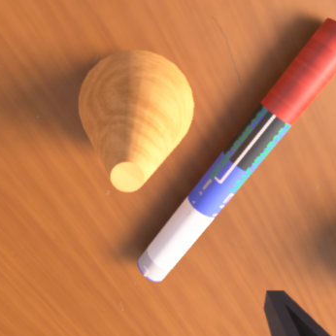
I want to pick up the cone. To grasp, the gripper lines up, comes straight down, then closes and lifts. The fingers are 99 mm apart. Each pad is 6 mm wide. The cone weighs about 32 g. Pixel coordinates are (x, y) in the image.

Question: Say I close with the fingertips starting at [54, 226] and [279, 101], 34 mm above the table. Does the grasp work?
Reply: No
